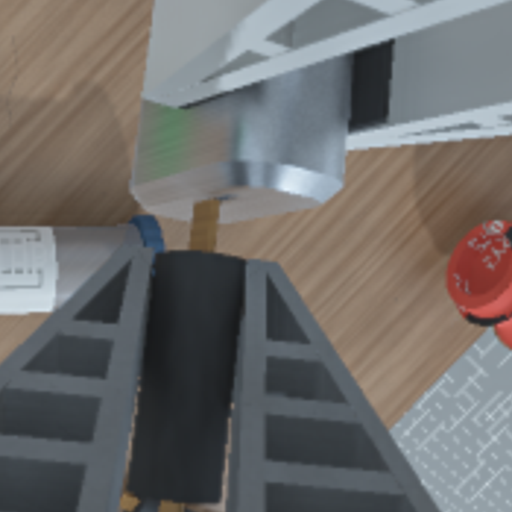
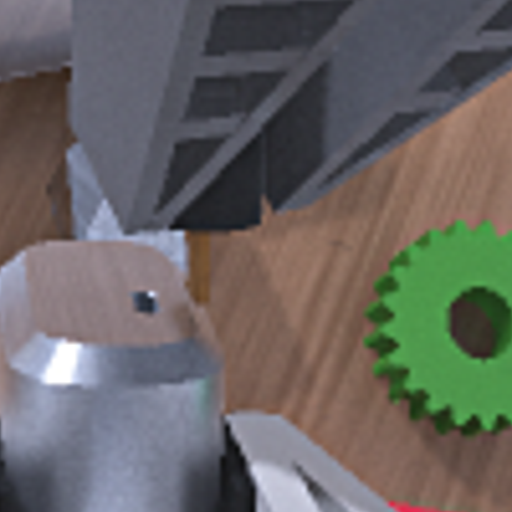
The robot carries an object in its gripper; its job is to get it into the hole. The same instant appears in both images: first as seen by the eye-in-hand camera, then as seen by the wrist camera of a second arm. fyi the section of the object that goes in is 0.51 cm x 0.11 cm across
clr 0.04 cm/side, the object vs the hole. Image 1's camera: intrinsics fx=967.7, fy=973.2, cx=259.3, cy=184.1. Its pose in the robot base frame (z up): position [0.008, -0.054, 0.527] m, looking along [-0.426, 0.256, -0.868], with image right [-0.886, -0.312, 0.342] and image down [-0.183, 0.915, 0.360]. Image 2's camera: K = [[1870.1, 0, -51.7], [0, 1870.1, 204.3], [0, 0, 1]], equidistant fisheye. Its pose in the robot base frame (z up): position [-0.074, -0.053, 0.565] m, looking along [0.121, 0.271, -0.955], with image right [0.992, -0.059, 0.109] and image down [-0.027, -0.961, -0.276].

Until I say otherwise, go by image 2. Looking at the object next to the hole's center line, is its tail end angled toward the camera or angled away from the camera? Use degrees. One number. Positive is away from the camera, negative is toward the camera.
+1.0
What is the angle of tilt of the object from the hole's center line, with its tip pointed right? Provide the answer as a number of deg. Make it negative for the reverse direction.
+0.4
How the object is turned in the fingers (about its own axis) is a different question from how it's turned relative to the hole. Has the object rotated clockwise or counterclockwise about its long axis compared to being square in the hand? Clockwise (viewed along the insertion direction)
Clockwise
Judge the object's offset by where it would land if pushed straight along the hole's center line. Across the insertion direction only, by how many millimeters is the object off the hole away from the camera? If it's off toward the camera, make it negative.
-1.9 mm
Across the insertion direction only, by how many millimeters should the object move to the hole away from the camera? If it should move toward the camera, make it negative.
+1.9 mm
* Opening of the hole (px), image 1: (223, 199)
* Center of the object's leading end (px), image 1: (207, 201)
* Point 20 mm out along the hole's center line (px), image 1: (206, 361)
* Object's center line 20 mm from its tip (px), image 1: (187, 370)
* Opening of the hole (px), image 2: (147, 302)
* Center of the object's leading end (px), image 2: (196, 295)
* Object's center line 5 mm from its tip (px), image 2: (198, 234)
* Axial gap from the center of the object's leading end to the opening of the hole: 1.3 mm
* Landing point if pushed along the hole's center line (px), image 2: (196, 311)
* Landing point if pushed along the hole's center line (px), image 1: (208, 190)
